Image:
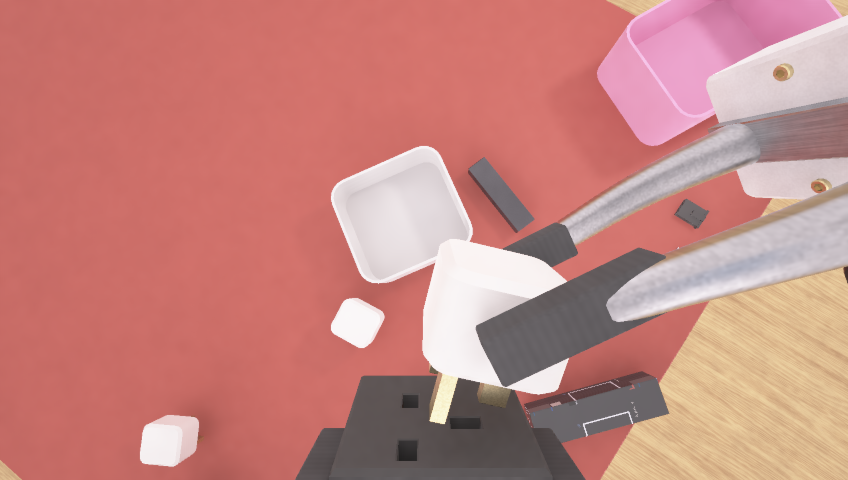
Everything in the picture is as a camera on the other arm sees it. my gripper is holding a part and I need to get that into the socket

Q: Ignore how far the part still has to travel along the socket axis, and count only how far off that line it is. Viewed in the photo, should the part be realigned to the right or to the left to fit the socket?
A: Left

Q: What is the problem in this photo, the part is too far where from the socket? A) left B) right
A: B

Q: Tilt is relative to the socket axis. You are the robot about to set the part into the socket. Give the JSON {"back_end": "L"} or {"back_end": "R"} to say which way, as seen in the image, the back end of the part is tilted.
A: {"back_end": "R"}

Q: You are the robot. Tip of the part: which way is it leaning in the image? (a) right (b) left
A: b

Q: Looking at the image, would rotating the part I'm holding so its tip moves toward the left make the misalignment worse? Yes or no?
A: Yes

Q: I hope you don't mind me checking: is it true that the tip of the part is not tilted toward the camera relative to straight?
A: Yes

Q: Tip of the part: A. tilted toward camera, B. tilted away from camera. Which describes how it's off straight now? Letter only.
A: B

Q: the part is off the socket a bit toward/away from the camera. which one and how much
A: away, 1.2 mm

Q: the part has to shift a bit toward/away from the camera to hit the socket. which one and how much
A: toward, 1.2 mm
